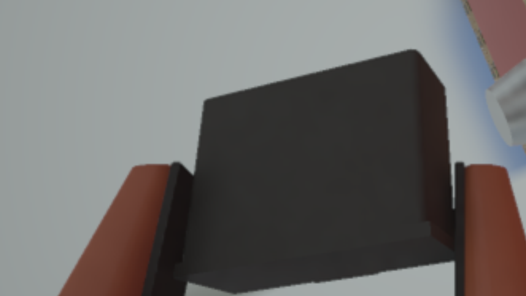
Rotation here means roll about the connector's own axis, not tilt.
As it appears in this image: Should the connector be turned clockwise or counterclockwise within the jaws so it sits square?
clockwise
